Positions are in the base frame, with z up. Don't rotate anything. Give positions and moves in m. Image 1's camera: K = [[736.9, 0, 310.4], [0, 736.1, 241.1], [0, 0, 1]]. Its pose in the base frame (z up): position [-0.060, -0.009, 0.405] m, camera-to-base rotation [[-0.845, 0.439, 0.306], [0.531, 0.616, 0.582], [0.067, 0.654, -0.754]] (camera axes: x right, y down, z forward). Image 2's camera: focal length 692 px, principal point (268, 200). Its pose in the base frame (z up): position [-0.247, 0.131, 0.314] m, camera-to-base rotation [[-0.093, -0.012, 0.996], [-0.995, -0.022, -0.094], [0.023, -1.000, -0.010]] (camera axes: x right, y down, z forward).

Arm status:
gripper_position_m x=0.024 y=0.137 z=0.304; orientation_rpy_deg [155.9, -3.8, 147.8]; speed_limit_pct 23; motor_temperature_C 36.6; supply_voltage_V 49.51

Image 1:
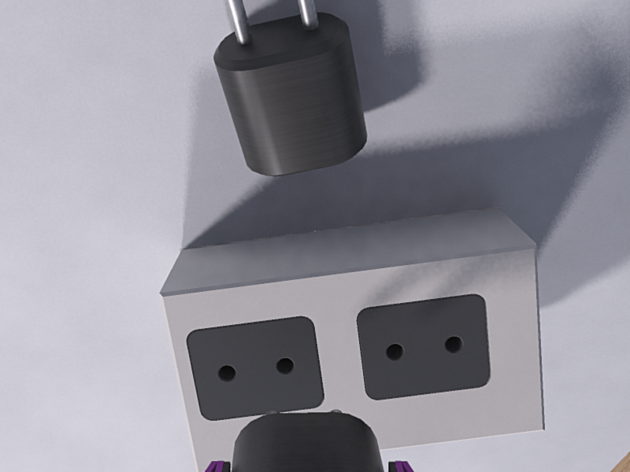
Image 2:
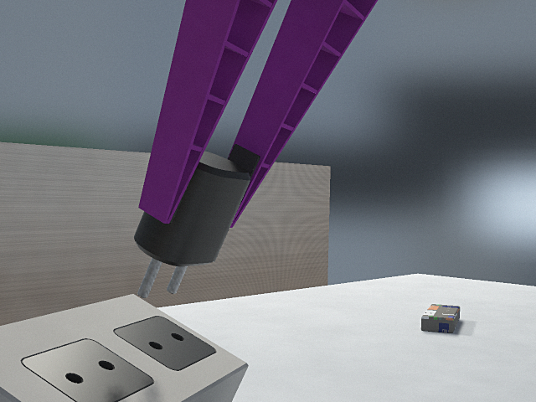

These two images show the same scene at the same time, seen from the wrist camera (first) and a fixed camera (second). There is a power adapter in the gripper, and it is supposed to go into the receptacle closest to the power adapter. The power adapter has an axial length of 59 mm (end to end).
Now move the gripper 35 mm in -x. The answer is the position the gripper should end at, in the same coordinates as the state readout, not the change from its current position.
x=-0.011 y=0.137 z=0.304
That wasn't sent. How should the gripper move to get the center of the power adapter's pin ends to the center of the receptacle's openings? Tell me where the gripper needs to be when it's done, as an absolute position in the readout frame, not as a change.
x=0.038 y=0.133 z=0.282
